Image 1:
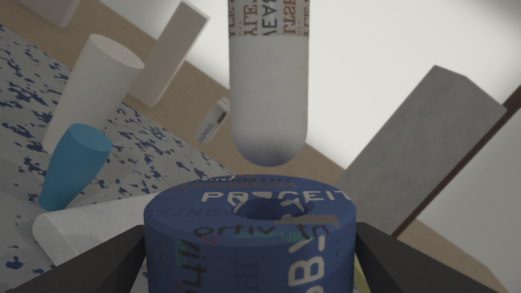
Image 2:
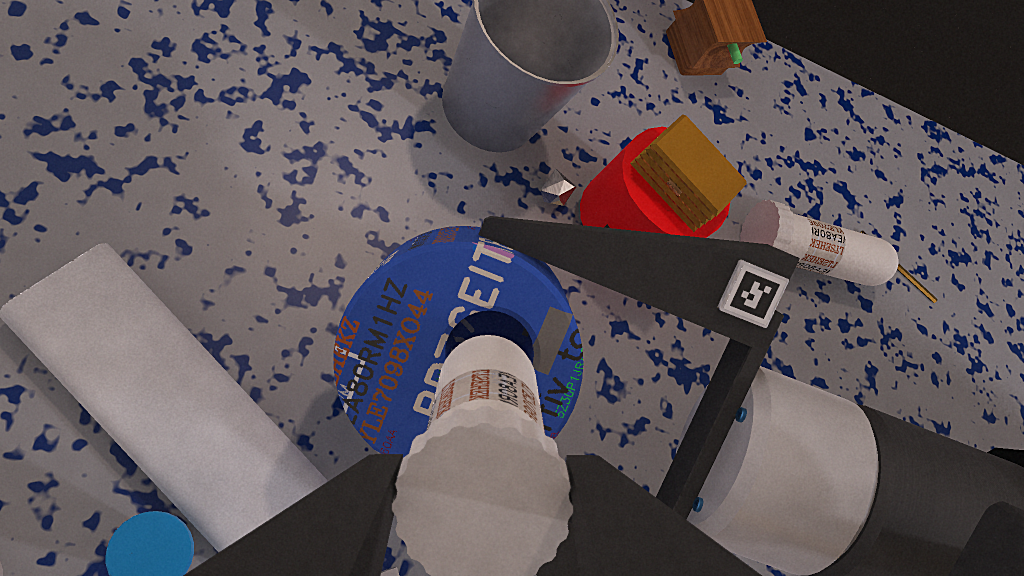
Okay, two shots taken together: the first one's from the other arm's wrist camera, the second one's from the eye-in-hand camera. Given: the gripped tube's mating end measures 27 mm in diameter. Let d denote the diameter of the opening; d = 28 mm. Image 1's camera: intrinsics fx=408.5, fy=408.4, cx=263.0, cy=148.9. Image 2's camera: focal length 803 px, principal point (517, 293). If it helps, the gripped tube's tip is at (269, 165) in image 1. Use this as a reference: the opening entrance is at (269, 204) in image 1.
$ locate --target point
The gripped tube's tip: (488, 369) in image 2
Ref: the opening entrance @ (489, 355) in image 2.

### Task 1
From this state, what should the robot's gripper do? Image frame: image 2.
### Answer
It's lined up and straight, so guide it straight in.
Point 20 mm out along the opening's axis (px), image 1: (269, 150)
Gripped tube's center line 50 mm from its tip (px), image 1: (268, 18)
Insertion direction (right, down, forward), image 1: [0.01, 0.98, 0.19]
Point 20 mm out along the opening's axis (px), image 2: (488, 375)
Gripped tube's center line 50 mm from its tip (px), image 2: (485, 432)
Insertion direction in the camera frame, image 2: [-0.02, -0.20, 0.98]
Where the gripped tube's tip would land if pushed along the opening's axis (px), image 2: (488, 355)
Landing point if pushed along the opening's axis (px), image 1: (269, 204)
